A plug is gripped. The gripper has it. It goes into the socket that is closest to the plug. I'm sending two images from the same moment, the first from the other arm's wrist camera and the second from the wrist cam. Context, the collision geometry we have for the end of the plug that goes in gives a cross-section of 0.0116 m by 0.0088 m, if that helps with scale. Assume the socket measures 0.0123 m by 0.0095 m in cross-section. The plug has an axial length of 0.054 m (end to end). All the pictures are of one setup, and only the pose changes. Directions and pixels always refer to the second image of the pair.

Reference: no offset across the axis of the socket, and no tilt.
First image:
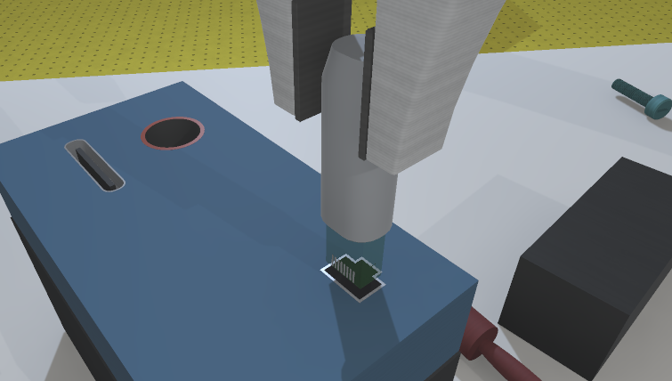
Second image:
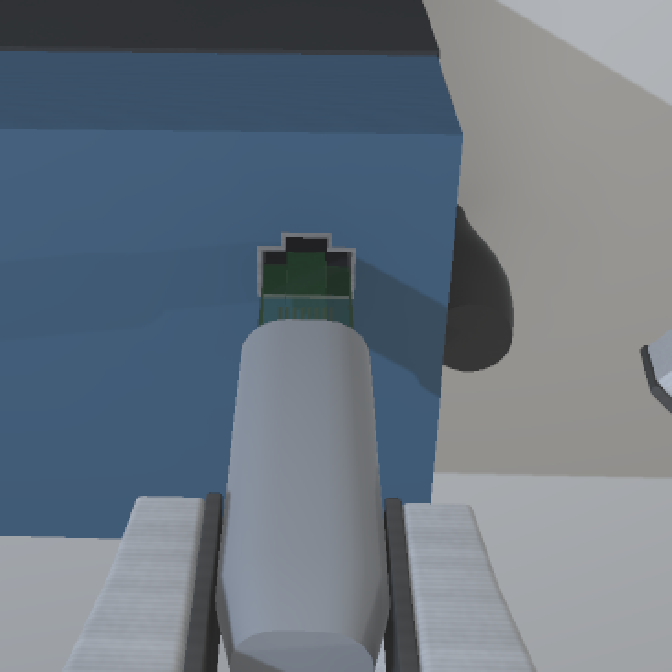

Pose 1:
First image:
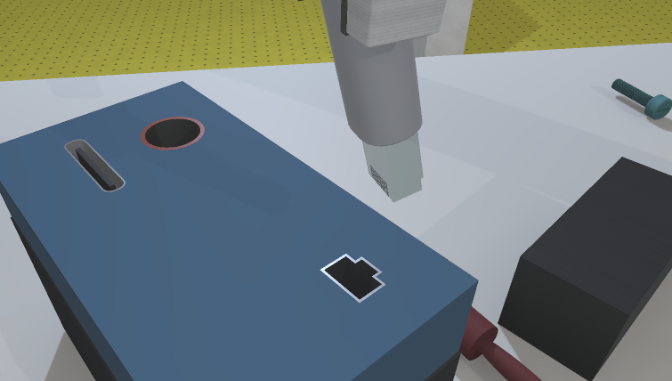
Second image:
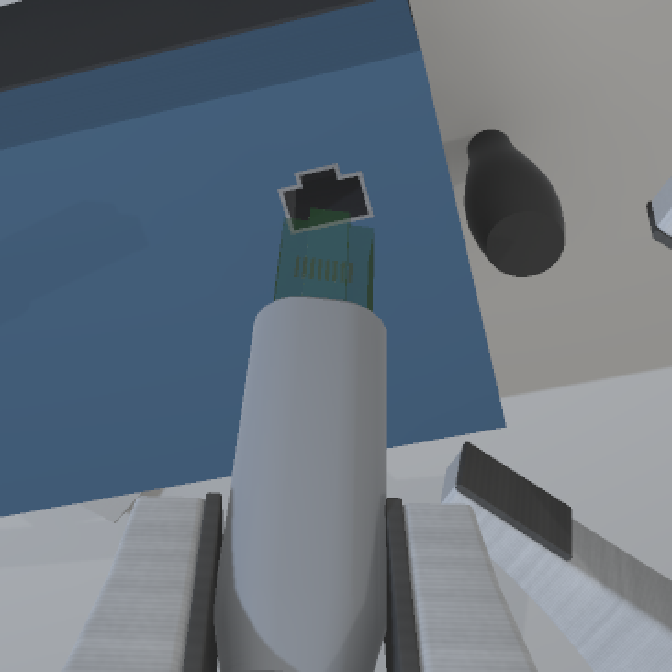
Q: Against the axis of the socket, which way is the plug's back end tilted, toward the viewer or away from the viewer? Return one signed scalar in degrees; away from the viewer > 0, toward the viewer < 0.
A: +12
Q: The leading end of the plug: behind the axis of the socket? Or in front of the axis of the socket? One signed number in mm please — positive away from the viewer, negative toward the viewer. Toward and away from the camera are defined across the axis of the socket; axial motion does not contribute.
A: -9.3
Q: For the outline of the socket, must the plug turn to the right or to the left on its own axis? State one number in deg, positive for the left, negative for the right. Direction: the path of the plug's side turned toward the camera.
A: +19
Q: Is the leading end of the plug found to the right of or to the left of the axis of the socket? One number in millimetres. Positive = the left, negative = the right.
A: 0.0
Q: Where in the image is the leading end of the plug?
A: (326, 239)
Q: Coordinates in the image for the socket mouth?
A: (325, 203)
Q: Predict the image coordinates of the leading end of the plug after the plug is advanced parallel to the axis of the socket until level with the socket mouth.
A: (324, 151)
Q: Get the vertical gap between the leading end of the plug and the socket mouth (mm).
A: 24.7

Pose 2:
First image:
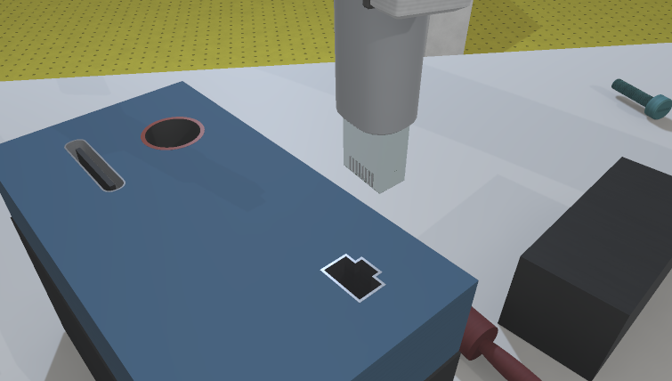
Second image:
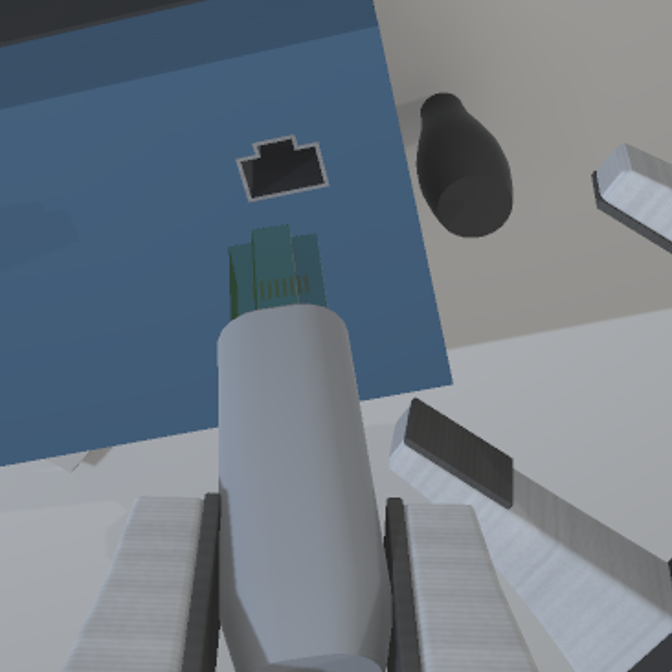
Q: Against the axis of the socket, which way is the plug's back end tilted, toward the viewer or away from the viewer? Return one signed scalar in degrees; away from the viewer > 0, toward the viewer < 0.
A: +4
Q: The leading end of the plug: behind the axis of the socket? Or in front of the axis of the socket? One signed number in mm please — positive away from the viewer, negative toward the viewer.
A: -4.3
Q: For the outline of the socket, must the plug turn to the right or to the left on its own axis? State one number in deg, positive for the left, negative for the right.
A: +5
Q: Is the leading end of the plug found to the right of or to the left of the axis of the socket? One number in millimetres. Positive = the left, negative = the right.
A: +1.2
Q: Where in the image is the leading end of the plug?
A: (276, 257)
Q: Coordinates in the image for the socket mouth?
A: (282, 172)
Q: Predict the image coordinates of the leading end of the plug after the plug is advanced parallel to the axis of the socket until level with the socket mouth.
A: (275, 149)
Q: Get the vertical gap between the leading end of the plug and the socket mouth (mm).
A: 28.0

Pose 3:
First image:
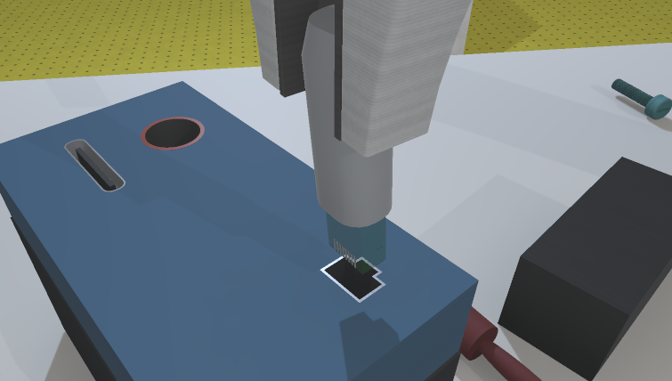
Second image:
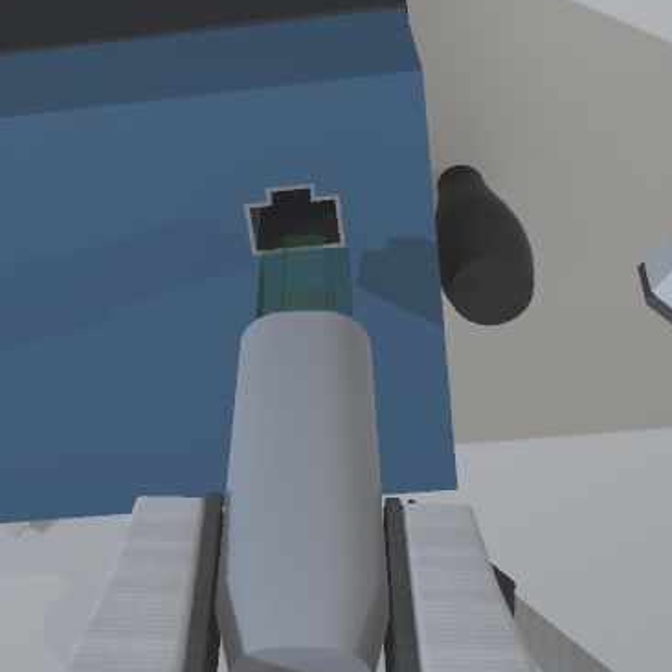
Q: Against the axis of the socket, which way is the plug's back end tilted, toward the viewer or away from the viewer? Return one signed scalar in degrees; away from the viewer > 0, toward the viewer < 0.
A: +6
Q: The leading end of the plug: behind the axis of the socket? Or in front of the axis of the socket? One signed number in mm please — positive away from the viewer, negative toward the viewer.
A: +0.5
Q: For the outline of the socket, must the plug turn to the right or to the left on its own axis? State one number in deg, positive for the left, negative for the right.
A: +4
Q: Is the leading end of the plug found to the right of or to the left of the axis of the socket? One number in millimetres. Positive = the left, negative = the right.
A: -1.7
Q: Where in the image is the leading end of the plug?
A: (306, 267)
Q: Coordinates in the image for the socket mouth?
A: (295, 225)
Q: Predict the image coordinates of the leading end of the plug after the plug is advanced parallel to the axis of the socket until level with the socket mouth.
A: (307, 228)
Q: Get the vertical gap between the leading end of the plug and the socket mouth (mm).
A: 9.8

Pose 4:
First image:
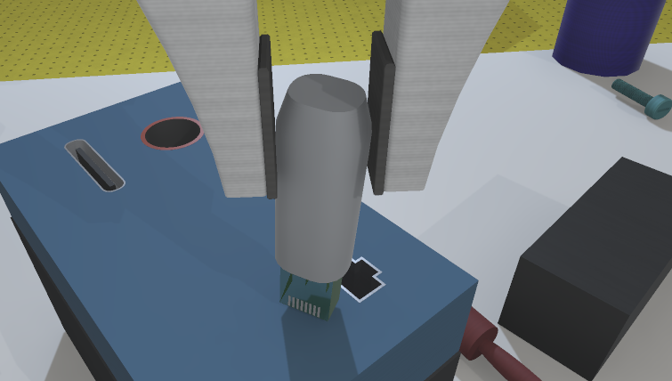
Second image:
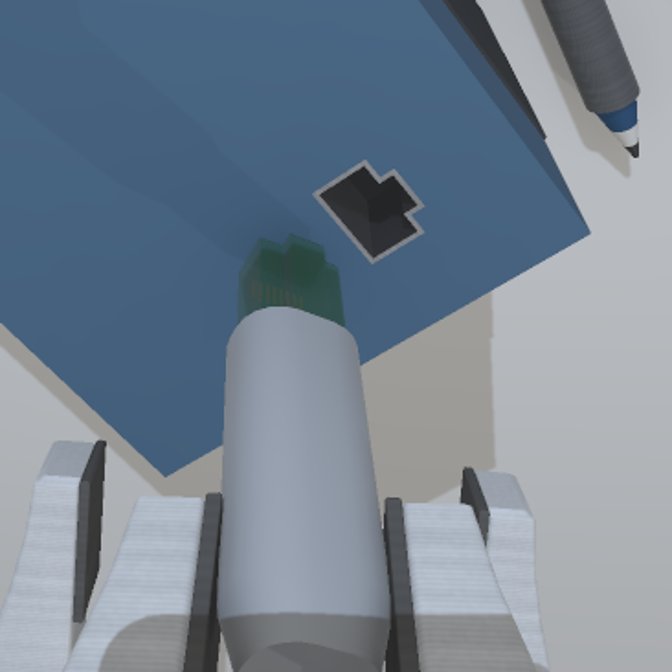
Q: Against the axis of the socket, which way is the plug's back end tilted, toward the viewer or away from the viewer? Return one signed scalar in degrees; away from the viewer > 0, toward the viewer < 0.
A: +4
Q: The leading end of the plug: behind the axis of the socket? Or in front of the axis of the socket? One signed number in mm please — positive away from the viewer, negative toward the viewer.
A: +7.6
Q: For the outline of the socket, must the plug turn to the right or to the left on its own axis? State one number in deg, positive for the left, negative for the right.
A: -26
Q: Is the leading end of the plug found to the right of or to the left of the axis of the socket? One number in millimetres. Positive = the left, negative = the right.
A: +10.9
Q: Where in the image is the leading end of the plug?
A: (288, 268)
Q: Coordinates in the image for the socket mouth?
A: (368, 213)
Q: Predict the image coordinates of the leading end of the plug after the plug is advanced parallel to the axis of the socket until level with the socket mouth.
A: (288, 262)
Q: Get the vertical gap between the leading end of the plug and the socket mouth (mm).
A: 1.3
